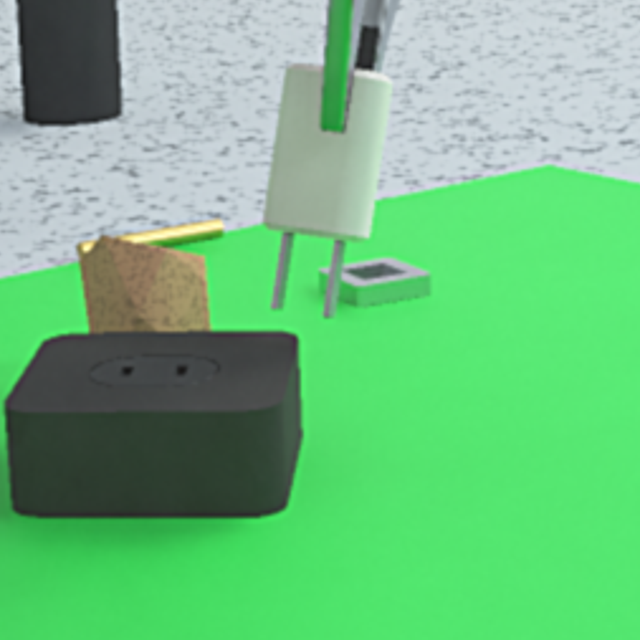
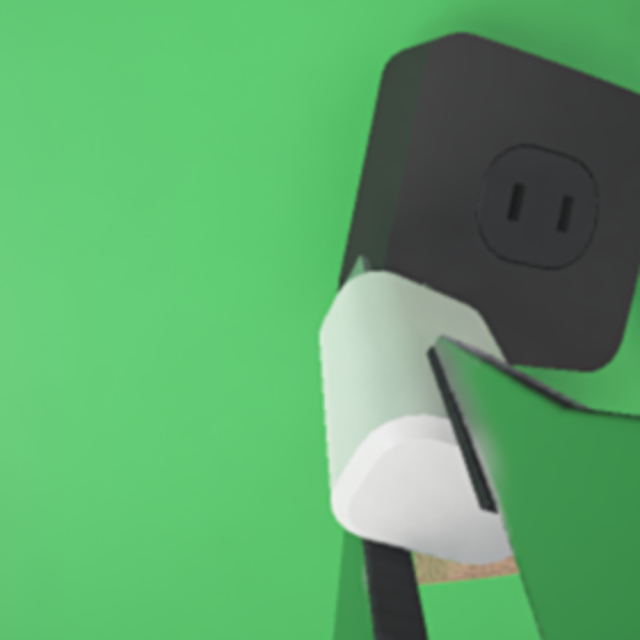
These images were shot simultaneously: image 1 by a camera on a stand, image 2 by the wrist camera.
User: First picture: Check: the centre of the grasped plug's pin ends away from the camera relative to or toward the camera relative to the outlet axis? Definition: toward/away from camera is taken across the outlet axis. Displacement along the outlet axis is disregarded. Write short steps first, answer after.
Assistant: The first picture: tip at (302, 313), outlet at (153, 370)
The second picture: tip at (388, 285), outlet at (541, 208)
Let g be the gap along the axis, d the offset away from the first picture's camera, and s the offset to the right in the first picture
s ≈ 35.4 mm
In the first picture it looks 11.5 mm out along the axis: 0.96 g + 0.29 d - 0.01 s = 11.5
In the second picture it looks 17.9 mm across the axis (down is positive): 1.0 d + 0.06 s = 17.9
Solving: g = 7.6 mm, d = 15.8 mm
=> Away
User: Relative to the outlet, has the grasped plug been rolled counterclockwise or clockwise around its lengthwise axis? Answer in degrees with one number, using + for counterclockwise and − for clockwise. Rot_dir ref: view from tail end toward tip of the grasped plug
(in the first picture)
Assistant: -11
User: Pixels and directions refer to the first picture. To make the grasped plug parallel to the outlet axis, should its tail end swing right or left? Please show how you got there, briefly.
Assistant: Tip at (302, 313)
30 mm back along its center line: (321, 188)
If it were straight, that would be at (297, 190)
The difference has a component of 25.4 px right
At about 4.29 px/mm, that's 25.4 / 4.29 = 5.9 mm
Its tail end leans asin(5.9 / 30) = 11° that way, so its tip points left
=> Left
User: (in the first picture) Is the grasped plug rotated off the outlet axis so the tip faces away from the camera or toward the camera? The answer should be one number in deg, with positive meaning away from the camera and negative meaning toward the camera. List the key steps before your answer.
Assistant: If it were straight, the grasped plug would be seen about 74° from end-on
It's seen about 88° from end-on
Its tail end leans 88 - 74 = 14° away from the camera, so its tip points toward the camera
=> -14
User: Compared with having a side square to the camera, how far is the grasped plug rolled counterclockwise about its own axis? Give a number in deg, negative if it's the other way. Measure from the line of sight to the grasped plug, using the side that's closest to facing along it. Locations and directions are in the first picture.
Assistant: -14
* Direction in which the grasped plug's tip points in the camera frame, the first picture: [-0.15, 0.99, 0.05]
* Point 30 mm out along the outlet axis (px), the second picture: (635, 225)
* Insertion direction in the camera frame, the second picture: [-0.25, -0.12, 0.96]
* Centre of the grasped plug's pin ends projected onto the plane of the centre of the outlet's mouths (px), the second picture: (373, 277)
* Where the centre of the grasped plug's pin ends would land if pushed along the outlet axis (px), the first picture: (303, 344)
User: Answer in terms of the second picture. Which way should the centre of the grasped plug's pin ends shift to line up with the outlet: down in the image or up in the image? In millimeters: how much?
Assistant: Up, 22.6 mm
